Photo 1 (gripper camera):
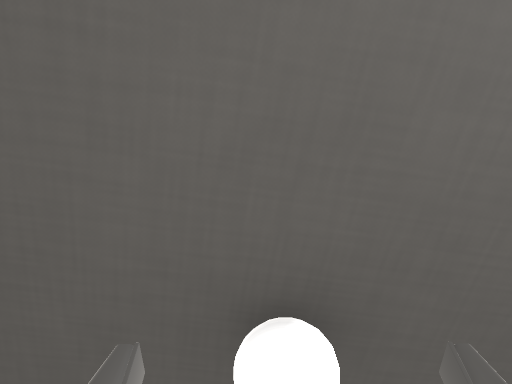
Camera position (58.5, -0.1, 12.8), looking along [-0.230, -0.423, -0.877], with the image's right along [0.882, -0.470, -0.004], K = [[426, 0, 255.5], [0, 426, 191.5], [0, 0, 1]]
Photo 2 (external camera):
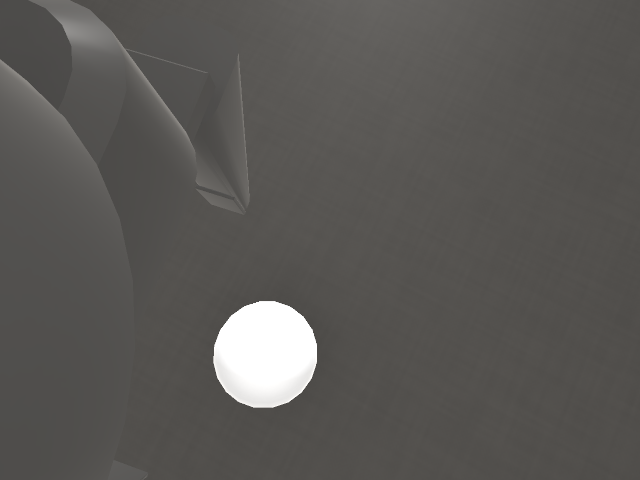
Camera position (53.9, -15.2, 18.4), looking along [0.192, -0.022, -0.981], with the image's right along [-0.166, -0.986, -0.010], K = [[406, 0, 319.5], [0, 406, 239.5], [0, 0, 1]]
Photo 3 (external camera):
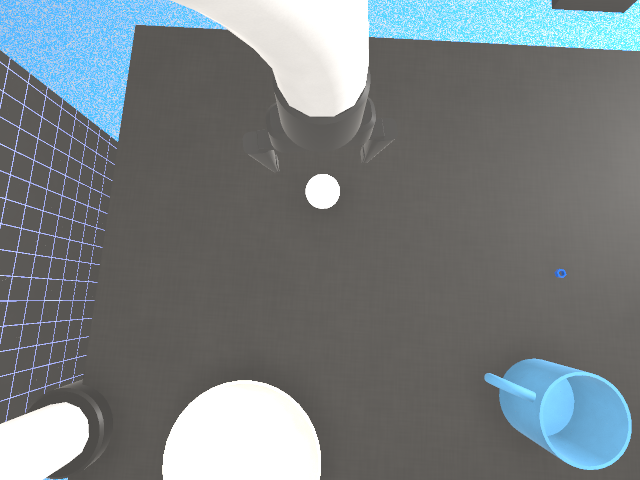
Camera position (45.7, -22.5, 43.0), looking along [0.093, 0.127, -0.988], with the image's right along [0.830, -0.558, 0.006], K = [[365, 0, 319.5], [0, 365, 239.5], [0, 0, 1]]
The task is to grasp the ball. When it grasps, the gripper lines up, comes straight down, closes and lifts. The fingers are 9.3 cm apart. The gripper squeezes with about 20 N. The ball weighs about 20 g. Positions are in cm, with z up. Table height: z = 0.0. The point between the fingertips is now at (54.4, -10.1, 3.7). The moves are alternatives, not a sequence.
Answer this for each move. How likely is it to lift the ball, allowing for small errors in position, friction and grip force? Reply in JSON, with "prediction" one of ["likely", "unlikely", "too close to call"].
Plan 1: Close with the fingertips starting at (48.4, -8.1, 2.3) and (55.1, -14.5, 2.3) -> {"prediction": "likely"}
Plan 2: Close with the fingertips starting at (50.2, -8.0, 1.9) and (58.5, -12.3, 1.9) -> {"prediction": "unlikely"}
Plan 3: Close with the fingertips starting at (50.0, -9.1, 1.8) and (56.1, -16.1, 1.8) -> {"prediction": "likely"}
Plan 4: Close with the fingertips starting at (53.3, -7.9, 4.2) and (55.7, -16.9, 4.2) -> {"prediction": "unlikely"}
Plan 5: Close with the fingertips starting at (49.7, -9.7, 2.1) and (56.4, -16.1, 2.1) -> {"prediction": "likely"}
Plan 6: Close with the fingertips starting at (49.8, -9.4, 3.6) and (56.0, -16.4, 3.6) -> {"prediction": "unlikely"}
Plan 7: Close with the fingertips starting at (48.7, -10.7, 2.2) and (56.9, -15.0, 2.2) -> {"prediction": "likely"}
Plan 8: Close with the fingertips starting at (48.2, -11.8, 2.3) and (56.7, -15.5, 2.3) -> {"prediction": "likely"}
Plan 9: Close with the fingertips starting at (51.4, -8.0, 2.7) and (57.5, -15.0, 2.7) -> {"prediction": "too close to call"}
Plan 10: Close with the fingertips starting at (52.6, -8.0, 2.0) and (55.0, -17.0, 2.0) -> {"prediction": "likely"}
